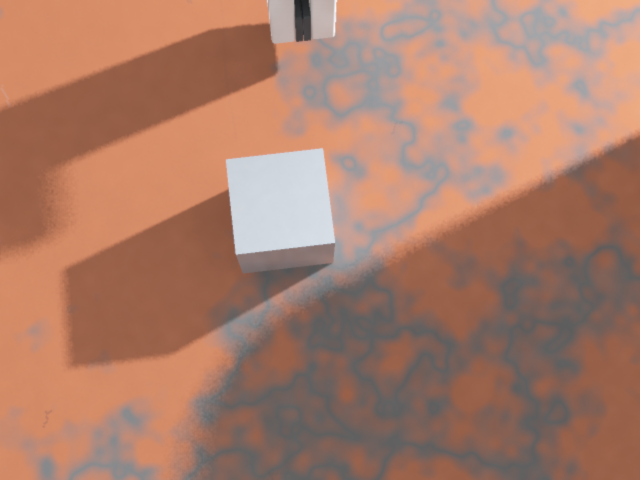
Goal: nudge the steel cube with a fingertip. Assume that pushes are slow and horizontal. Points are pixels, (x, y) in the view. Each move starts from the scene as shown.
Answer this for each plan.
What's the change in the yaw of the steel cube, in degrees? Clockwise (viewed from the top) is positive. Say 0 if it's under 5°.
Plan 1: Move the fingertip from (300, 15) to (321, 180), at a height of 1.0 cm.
16
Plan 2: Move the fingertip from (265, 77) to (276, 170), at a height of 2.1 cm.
0
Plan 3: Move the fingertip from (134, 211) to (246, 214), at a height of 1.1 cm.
0
